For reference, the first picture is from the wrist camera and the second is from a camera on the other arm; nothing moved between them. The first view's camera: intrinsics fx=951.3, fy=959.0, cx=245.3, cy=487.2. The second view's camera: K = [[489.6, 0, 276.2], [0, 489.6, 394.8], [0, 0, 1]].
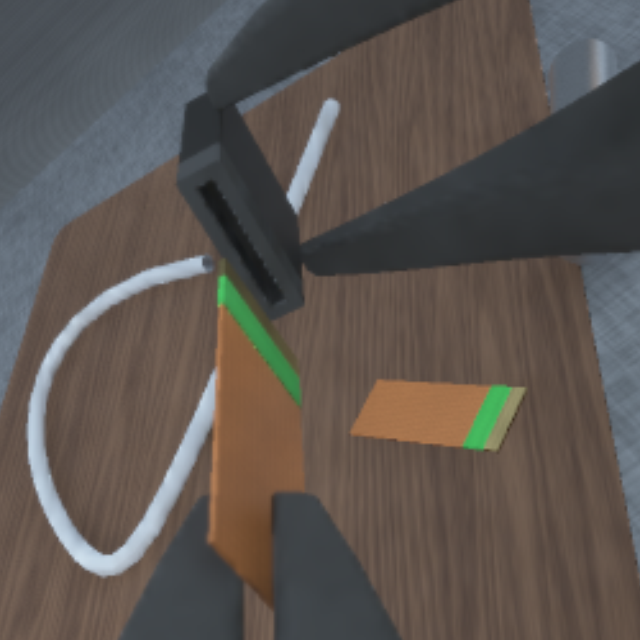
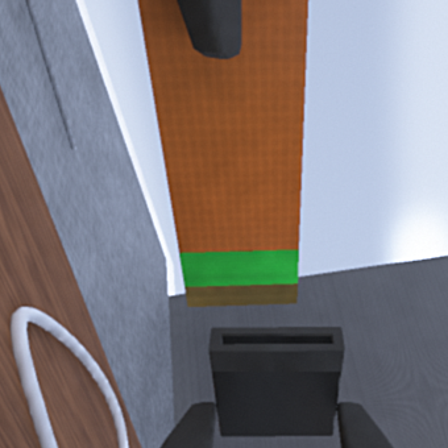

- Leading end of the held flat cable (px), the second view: x=242, y=303
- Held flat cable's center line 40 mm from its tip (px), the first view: x=264, y=542
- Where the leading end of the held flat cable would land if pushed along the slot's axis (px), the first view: x=260, y=282
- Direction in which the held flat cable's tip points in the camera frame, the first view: [0.00, -0.69, 0.72]
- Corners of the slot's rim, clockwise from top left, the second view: x=221, y=334, x=331, y=334, x=332, y=342, x=221, y=343
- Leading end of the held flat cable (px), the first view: x=260, y=312
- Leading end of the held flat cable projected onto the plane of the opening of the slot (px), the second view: x=244, y=336
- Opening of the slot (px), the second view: x=276, y=338
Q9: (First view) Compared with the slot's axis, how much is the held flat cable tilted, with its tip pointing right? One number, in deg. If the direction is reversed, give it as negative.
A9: 0
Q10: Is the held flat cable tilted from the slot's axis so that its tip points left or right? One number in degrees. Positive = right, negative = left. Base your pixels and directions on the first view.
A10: 0
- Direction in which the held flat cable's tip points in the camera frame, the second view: [0.00, 0.67, 0.74]
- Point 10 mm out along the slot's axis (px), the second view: x=276, y=291
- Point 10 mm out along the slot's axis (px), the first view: x=243, y=289
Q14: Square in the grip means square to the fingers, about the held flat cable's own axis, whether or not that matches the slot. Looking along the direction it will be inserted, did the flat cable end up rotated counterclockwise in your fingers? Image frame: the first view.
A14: Yes
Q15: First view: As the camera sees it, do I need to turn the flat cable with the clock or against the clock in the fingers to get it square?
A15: with
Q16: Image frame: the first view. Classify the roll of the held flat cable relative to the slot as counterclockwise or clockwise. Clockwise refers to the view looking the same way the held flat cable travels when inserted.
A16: Counterclockwise
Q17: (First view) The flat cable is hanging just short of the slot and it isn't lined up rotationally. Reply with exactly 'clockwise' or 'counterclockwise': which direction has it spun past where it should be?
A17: counterclockwise
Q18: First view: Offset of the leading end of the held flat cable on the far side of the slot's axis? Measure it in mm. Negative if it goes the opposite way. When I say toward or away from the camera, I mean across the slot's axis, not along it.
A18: 5.2
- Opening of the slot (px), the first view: x=243, y=247
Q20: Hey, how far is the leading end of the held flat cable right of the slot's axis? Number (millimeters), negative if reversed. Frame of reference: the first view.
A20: 2.2
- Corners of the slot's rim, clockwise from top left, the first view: x=197, y=189, x=212, y=181, x=285, y=300, x=270, y=307
